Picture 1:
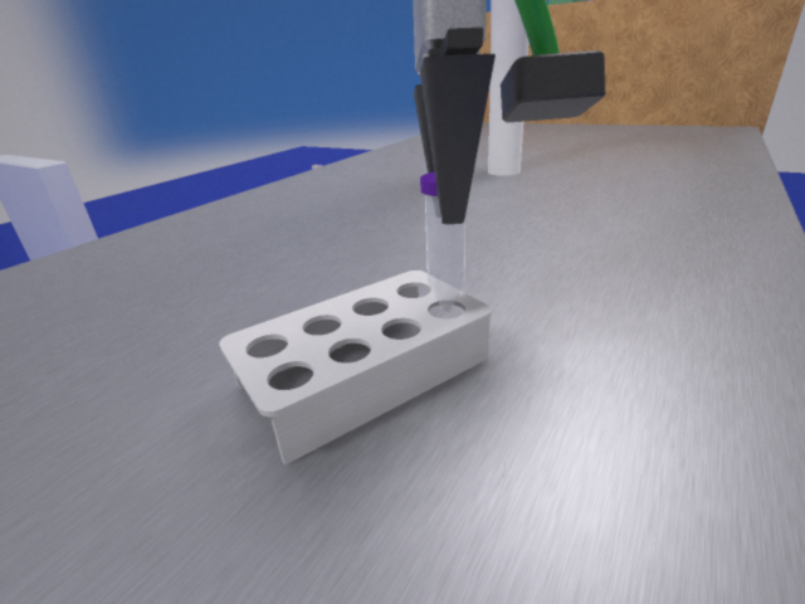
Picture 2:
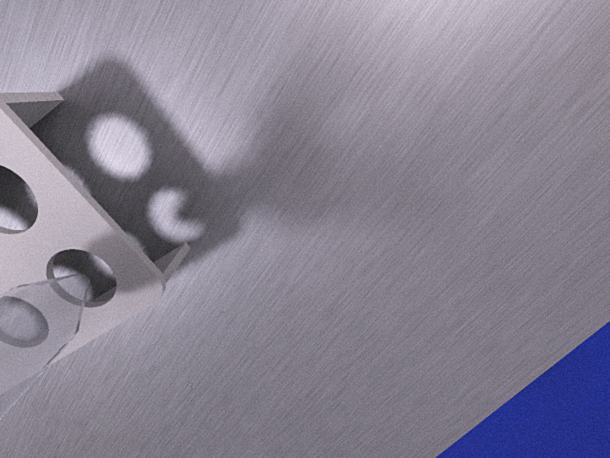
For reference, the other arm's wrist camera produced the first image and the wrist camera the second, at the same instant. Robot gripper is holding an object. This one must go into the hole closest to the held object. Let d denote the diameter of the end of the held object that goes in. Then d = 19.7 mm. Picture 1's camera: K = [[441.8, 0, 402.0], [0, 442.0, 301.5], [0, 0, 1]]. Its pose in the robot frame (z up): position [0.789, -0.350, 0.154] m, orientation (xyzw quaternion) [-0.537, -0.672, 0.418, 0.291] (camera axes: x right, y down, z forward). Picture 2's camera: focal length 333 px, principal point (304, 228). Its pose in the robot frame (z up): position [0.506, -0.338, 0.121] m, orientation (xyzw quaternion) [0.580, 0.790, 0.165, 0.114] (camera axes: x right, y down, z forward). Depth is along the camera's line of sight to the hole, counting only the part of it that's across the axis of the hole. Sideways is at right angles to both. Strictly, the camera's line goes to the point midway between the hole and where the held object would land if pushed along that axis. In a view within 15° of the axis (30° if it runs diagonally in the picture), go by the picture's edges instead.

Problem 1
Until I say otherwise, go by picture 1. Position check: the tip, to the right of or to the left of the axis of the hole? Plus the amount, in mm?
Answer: 0.0 mm

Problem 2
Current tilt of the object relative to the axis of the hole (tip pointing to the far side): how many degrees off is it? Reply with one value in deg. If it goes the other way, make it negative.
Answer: 0

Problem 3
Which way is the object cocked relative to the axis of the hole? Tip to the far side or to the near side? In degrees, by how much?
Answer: 0°
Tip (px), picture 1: (446, 309)
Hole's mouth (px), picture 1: (446, 309)
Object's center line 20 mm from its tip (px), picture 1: (446, 276)
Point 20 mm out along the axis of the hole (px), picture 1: (446, 276)
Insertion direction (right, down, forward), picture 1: [0.06, 0.87, 0.48]
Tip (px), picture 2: (81, 280)
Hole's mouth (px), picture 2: (81, 279)
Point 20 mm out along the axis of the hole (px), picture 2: (33, 321)
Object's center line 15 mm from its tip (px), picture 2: (47, 310)
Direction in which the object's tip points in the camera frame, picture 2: [-0.01, -0.39, 0.92]
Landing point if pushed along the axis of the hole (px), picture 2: (81, 280)
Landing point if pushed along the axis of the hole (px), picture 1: (446, 309)
